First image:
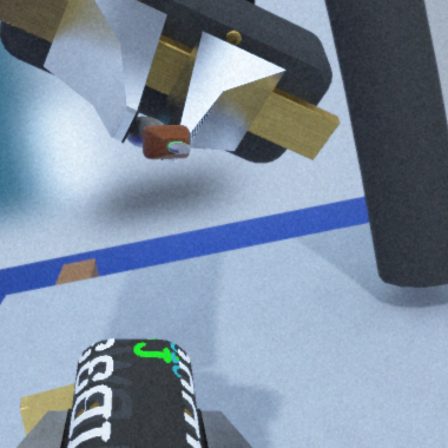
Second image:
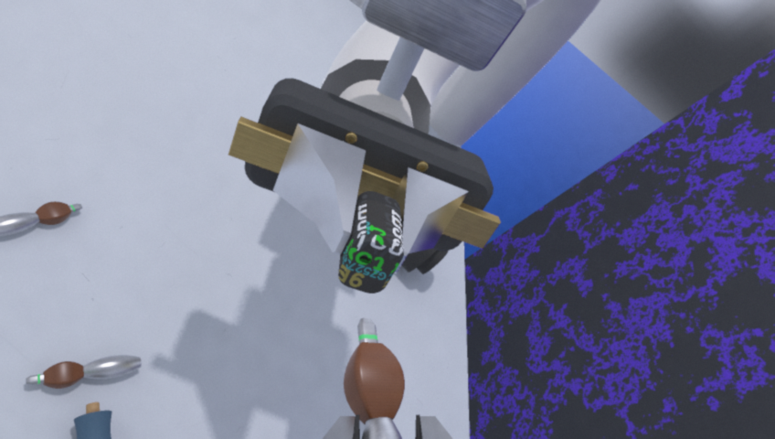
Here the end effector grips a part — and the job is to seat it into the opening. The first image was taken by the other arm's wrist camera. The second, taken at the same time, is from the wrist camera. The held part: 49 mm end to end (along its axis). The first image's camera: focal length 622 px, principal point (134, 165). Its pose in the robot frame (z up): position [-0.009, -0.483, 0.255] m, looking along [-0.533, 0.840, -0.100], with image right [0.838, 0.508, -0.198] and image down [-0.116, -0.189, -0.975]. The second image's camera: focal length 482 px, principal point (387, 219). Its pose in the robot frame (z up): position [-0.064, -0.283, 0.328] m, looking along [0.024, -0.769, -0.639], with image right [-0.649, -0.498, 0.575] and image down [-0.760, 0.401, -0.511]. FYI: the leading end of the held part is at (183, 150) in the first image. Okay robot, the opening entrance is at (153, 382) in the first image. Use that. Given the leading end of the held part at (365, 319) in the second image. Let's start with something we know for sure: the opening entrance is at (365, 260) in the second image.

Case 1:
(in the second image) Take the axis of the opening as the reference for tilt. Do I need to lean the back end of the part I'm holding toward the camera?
Yes.
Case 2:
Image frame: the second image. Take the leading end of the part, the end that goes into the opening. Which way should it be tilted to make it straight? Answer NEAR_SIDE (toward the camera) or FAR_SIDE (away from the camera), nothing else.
FAR_SIDE
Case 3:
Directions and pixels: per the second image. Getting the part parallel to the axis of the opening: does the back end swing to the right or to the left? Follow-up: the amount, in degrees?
8° left
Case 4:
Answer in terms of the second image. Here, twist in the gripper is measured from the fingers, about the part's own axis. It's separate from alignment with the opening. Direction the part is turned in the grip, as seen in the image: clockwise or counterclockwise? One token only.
clockwise
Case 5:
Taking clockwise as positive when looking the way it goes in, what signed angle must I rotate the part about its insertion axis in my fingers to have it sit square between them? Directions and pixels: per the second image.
-24°
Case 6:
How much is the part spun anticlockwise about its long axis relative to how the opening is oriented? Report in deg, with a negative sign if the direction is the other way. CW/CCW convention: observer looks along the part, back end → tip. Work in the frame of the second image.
1
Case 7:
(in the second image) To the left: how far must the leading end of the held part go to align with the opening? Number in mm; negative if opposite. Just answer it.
0.5
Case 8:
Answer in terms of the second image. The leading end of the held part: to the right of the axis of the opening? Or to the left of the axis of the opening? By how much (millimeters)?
0.5 mm right
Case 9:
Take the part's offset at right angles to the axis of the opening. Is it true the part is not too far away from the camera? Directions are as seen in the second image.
Yes
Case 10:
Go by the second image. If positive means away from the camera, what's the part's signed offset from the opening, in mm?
-23.4 mm
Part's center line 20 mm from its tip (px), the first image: (160, 139)
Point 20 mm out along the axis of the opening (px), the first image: (150, 311)
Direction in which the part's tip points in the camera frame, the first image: [0.23, 0.16, -0.96]
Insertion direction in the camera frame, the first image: [0.00, 0.37, -0.93]
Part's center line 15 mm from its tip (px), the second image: (374, 382)
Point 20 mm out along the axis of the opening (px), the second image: (364, 300)
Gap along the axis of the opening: 51.7 mm
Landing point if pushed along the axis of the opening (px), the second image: (368, 202)
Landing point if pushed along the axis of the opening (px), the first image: (209, 266)
